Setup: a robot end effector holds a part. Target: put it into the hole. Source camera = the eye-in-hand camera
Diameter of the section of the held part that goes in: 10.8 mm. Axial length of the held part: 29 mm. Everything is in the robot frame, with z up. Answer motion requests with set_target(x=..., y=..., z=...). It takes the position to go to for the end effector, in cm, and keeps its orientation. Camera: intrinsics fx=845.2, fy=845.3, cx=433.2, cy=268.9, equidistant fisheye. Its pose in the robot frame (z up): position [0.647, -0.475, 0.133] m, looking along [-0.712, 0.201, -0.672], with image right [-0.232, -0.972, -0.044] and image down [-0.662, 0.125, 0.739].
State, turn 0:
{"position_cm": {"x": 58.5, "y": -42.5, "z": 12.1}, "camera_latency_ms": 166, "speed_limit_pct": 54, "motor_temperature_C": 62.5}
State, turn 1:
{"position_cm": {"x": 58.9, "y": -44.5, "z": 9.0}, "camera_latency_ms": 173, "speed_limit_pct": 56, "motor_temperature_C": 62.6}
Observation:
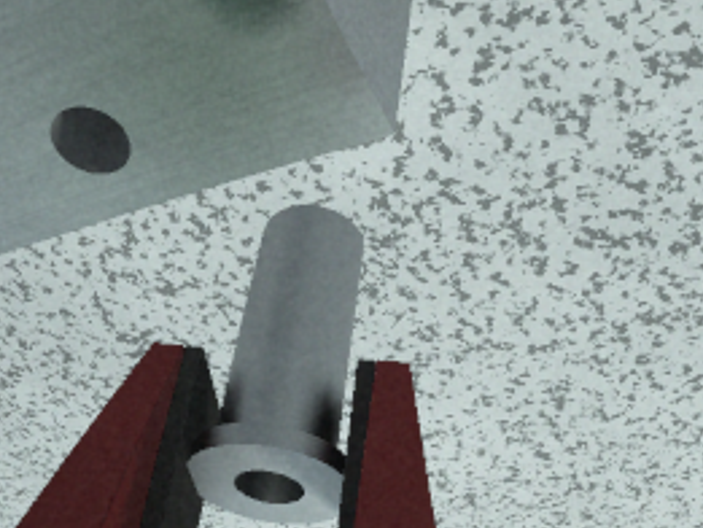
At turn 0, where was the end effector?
{"x": 58.5, "y": -42.5, "z": 12.1}
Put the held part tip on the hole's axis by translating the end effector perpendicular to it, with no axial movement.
set_target(x=59.6, y=-41.4, z=9.0)
